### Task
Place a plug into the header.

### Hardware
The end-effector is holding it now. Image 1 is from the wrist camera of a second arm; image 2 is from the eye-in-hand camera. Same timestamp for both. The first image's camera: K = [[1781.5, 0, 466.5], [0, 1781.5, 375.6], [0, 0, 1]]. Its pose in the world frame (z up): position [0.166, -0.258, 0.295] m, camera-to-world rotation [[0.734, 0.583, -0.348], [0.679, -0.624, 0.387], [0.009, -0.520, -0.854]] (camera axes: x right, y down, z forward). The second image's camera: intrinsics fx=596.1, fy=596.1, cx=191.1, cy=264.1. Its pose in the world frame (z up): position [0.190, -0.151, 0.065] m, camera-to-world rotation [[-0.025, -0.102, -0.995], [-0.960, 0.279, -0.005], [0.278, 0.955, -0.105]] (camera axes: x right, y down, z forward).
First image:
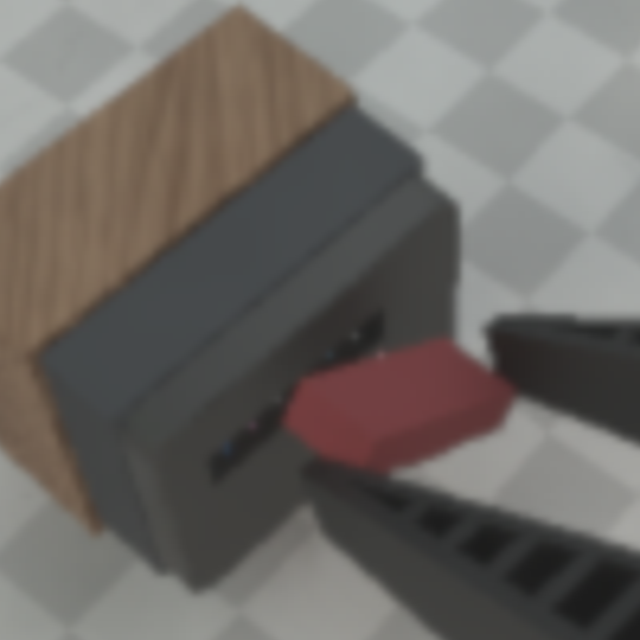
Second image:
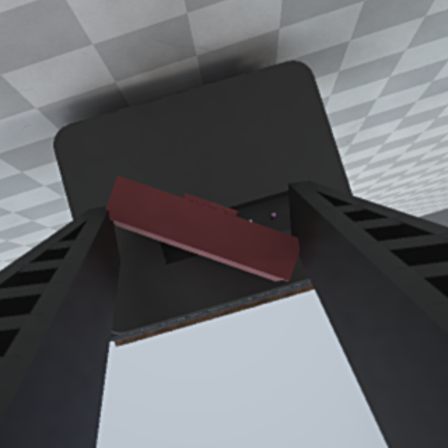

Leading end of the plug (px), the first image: (368, 376)
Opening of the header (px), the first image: (299, 395)
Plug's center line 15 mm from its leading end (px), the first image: (434, 429)
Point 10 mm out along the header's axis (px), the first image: (342, 432)
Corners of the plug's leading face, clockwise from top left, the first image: (300, 378), (446, 335), (428, 375), (282, 422)
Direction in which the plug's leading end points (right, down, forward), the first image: [-0.73, -0.56, 0.39]
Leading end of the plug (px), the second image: (202, 236)
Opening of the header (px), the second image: (239, 223)
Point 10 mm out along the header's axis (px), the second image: (241, 216)
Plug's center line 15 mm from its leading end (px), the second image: (202, 229)
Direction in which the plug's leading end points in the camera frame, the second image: [0.01, 0.06, 1.00]
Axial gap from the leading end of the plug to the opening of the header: 6 mm
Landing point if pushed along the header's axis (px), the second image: (202, 240)
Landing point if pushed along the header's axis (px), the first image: (341, 354)
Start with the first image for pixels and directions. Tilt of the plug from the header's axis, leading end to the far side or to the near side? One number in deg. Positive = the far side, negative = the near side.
+2.6
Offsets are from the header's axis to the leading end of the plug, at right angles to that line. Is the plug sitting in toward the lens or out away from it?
out
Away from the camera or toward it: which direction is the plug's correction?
Toward the camera.
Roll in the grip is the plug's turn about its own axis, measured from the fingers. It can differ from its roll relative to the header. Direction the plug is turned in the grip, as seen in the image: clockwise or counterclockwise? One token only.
clockwise
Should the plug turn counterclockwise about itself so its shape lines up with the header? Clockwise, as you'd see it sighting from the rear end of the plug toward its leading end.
Yes
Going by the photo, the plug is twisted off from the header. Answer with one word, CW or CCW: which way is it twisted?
CW
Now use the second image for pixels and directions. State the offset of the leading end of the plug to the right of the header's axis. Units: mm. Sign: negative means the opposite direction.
-9
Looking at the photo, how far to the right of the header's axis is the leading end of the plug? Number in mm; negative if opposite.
-9
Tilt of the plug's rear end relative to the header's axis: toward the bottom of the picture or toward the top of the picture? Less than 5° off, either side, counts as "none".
none
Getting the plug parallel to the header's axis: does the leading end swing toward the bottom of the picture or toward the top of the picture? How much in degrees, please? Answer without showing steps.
Down, 2.7°
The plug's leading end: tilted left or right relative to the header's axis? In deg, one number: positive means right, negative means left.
-0.8
